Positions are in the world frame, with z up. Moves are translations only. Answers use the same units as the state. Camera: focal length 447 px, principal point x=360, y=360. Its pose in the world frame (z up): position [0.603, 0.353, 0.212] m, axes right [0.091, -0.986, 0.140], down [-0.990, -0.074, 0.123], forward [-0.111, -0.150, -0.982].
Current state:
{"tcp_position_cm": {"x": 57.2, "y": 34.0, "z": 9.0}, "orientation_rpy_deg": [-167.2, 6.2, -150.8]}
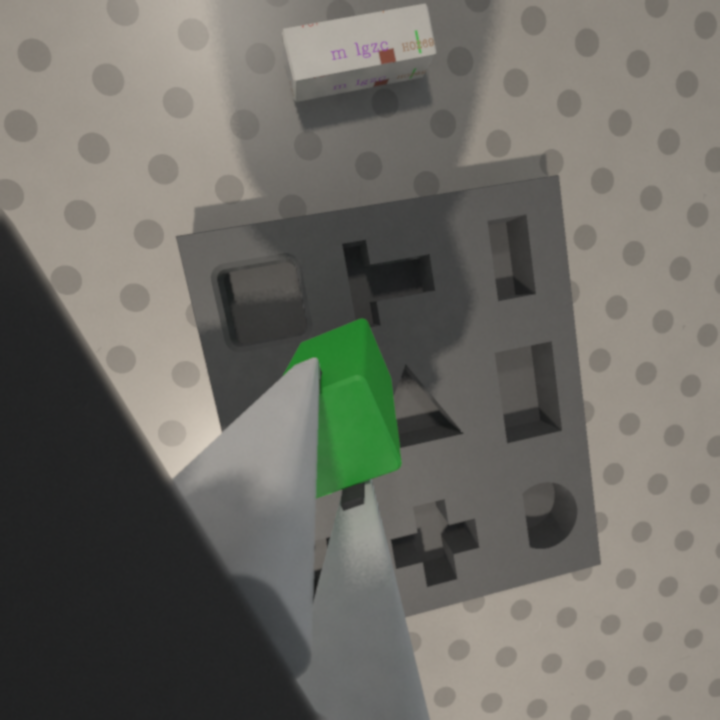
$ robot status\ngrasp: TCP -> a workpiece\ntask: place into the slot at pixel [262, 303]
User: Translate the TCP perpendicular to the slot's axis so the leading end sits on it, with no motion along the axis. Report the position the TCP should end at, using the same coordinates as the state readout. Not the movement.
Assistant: {"x": 59.2, "y": 37.4, "z": 9.0}
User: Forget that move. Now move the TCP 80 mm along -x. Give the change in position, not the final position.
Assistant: {"x": -8.0, "y": 0.0, "z": 0.0}
